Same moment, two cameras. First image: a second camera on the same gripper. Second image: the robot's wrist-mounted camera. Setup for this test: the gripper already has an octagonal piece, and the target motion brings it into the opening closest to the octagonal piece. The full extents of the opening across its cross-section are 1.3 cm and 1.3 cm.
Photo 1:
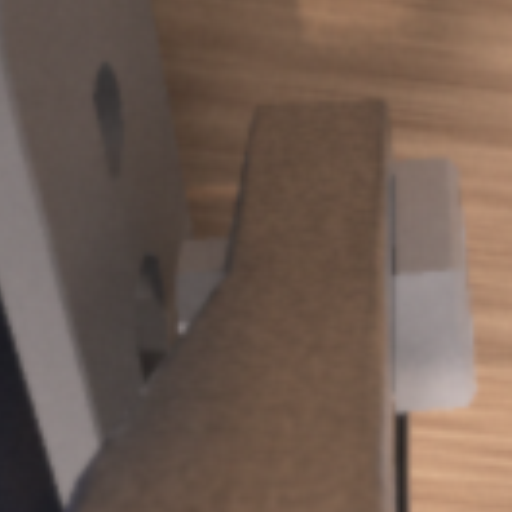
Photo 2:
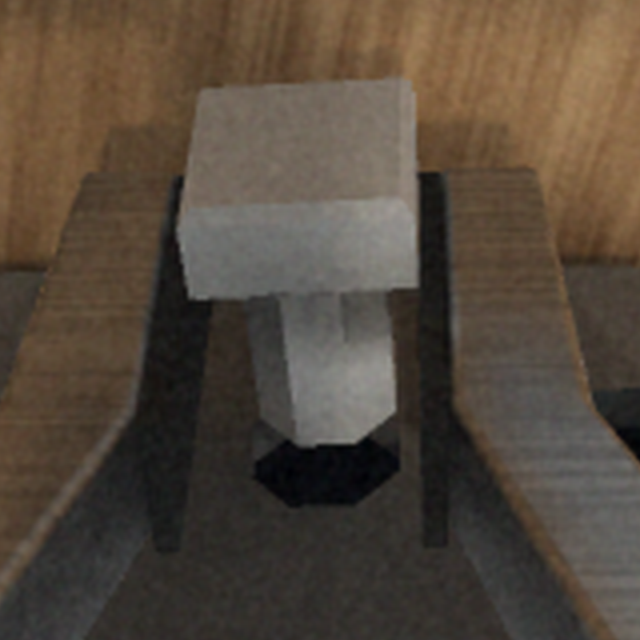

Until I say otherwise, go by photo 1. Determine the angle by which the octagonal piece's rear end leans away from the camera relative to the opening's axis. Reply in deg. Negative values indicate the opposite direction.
-2
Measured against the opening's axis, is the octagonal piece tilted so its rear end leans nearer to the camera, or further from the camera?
nearer
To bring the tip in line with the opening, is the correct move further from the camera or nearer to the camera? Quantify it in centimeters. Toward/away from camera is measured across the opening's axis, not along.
0.25 cm nearer
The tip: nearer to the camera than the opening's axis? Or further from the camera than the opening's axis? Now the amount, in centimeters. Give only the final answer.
0.25 cm further
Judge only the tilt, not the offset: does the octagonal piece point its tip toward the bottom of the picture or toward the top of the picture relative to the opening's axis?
down
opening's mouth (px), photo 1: (151, 320)
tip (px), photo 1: (190, 301)
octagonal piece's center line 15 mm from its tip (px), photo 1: (341, 289)
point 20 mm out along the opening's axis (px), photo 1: (358, 311)
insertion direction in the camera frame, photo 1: [-1.00, 0.05, 0.01]
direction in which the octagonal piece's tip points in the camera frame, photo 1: [-1.00, 0.09, 0.03]
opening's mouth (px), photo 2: (324, 447)
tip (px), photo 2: (329, 394)
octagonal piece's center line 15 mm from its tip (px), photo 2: (313, 262)
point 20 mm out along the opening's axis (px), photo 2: (315, 270)
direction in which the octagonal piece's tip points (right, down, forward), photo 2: [0.05, 0.82, 0.57]
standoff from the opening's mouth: 0.33 cm
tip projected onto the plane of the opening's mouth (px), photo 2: (330, 421)
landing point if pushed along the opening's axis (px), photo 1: (156, 303)
